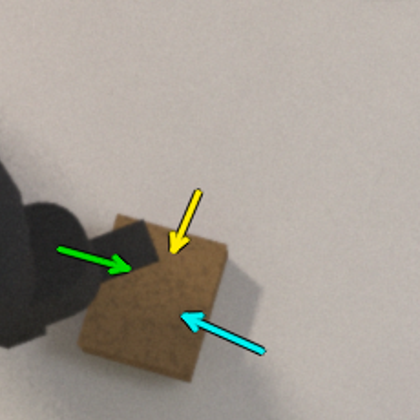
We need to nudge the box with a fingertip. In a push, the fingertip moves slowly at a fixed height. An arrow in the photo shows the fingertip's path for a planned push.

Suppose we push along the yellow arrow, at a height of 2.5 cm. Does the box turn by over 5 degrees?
No.

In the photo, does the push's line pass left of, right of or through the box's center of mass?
Through it

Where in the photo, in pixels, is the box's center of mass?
(154, 299)

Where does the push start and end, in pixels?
From (198, 192) to (173, 250)
